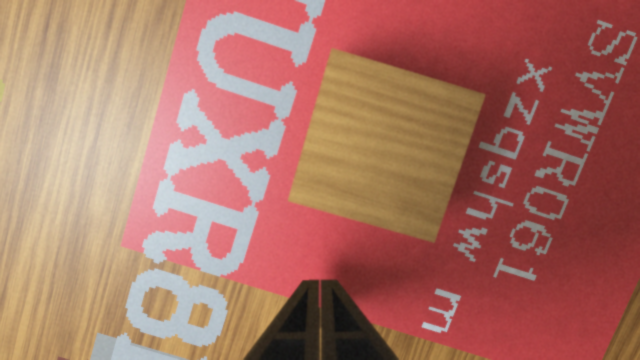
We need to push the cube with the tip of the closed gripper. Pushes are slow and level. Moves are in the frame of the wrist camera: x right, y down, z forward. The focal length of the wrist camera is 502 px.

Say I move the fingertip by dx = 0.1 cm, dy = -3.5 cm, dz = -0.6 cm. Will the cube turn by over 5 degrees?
Yes

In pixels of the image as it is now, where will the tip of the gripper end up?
(326, 158)

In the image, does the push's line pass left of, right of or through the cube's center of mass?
Left of it

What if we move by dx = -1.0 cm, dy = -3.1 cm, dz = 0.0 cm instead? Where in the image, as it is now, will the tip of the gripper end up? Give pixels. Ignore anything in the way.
(278, 177)

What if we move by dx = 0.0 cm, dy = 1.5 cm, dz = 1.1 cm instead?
(320, 353)

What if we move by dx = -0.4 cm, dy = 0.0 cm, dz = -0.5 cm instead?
(304, 311)
